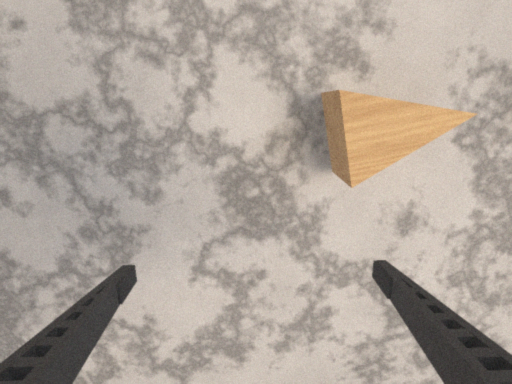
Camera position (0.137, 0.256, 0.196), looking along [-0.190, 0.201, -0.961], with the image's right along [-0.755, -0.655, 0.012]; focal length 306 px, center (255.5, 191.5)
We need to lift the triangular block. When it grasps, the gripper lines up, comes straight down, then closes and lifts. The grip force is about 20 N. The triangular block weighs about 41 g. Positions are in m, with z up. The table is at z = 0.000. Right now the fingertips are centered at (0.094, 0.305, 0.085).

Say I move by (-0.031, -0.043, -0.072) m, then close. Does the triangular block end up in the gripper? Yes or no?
No

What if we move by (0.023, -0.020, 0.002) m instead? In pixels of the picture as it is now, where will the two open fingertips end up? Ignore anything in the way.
(114, 202) and (372, 198)

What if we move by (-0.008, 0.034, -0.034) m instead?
(136, 290) and (313, 286)
